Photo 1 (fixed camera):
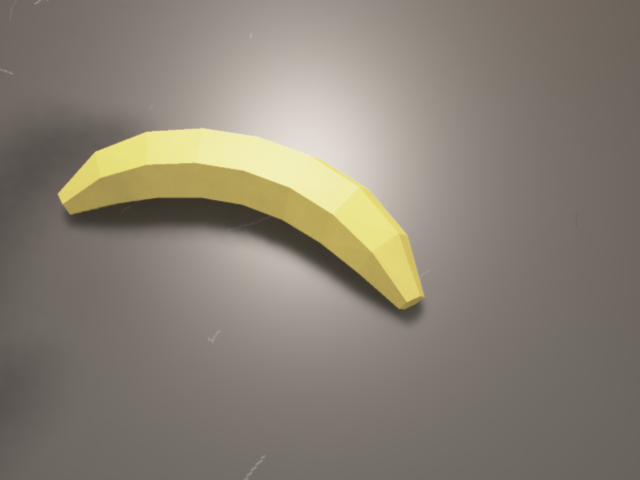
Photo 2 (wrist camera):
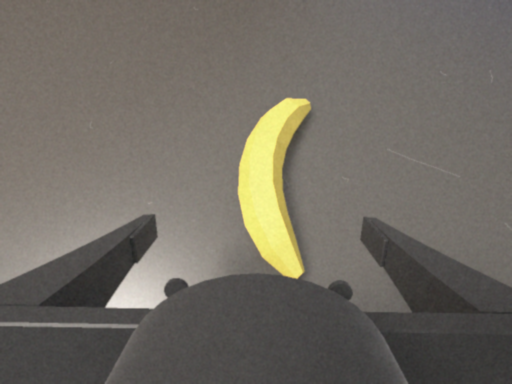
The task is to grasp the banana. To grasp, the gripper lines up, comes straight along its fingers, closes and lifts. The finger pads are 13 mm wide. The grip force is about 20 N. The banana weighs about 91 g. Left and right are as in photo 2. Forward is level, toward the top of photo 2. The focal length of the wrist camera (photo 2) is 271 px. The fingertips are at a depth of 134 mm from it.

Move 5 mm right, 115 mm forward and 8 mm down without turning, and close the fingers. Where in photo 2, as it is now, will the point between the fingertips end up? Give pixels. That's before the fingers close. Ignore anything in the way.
[264, 76]

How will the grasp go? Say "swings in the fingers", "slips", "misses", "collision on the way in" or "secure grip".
misses

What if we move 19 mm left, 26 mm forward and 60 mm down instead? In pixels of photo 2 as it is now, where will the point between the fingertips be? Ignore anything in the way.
[231, 220]

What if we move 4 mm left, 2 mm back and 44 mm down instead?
[251, 252]
